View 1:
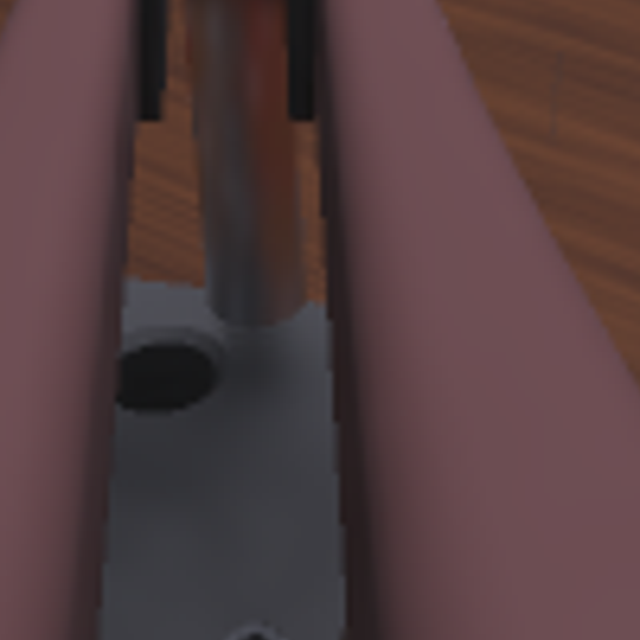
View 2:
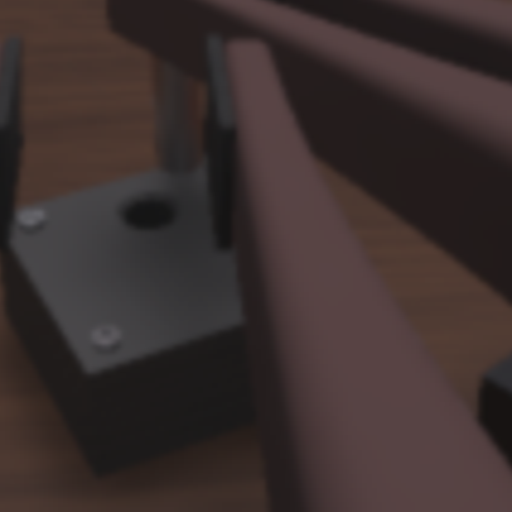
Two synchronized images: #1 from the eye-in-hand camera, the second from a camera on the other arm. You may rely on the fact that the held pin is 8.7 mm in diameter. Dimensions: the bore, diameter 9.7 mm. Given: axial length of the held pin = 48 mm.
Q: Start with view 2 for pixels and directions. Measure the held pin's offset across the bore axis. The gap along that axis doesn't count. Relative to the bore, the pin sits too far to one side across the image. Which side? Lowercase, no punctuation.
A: right

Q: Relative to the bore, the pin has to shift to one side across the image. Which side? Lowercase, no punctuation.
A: left

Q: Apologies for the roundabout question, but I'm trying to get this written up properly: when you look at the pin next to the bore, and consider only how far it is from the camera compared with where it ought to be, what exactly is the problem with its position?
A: It's too far from the camera
